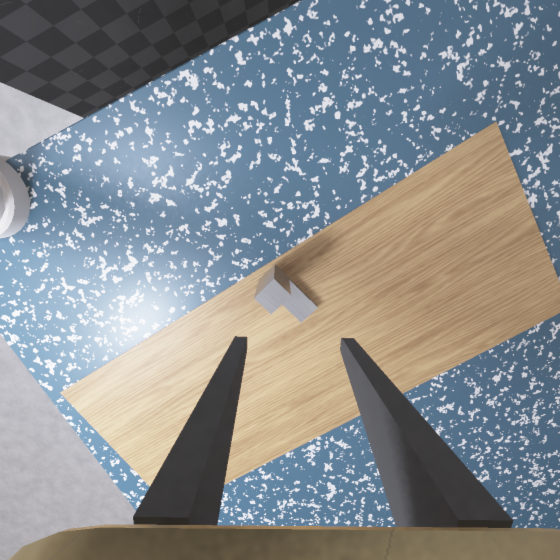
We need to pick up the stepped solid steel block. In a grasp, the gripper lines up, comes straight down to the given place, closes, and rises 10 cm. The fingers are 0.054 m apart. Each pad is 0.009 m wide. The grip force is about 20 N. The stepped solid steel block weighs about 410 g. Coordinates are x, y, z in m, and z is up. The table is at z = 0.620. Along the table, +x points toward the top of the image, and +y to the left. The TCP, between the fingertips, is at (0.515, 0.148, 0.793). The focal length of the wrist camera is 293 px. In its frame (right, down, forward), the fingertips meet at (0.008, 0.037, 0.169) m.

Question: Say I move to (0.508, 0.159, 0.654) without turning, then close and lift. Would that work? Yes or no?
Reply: Yes

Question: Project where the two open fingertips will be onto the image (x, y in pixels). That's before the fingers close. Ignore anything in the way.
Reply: (250, 286) and (302, 287)
